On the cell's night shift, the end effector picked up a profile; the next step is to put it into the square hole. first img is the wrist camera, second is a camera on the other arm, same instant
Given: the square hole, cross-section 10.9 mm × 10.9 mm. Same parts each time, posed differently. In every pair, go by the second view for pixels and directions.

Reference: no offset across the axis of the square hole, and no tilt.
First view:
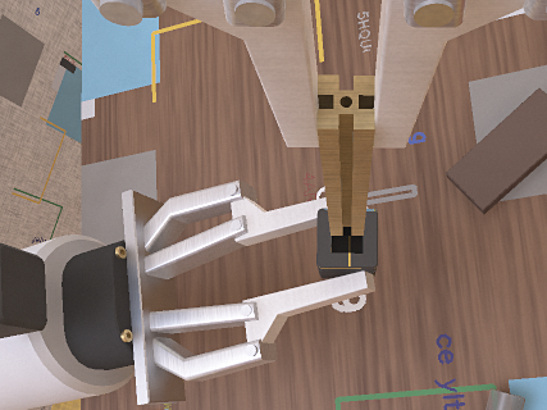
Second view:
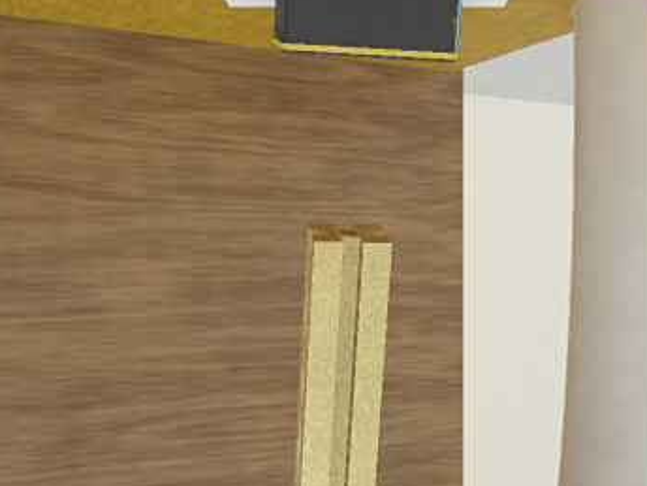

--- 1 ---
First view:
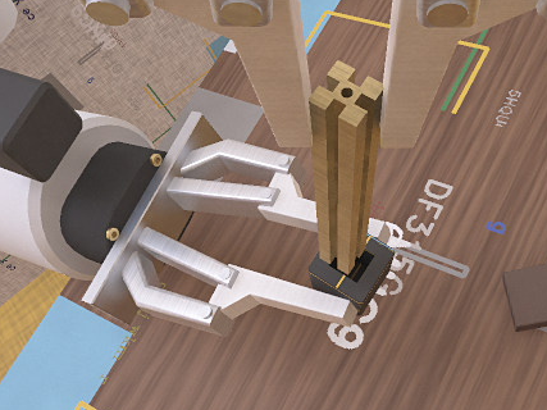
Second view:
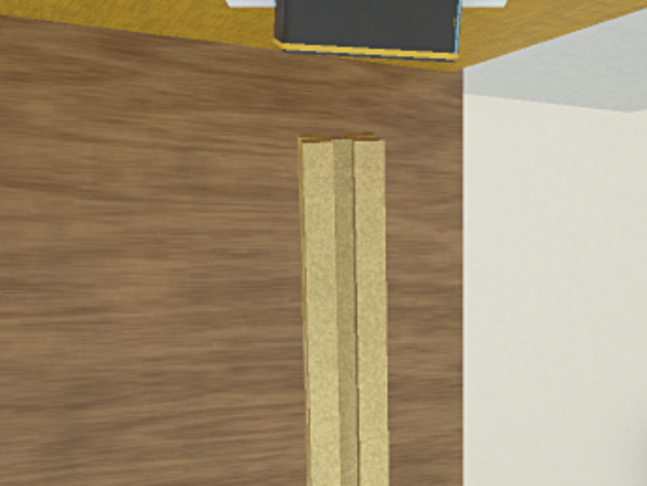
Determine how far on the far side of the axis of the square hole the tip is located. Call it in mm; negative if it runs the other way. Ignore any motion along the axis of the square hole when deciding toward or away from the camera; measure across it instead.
-2

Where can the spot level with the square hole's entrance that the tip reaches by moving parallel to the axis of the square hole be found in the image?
[344, 53]

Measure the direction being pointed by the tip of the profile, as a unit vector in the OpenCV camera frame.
[-0.01, -0.99, -0.15]

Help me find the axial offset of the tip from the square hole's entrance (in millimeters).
11 mm
